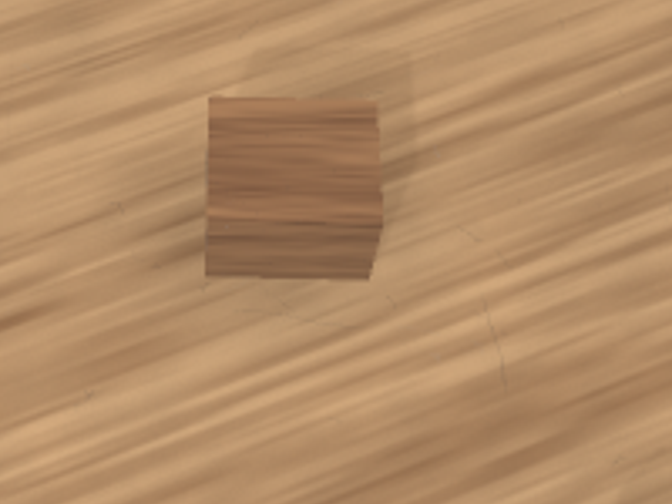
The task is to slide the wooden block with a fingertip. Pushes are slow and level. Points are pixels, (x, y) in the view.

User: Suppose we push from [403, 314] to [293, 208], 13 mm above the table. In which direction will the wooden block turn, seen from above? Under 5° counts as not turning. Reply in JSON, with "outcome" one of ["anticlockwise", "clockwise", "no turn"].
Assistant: {"outcome": "anticlockwise"}
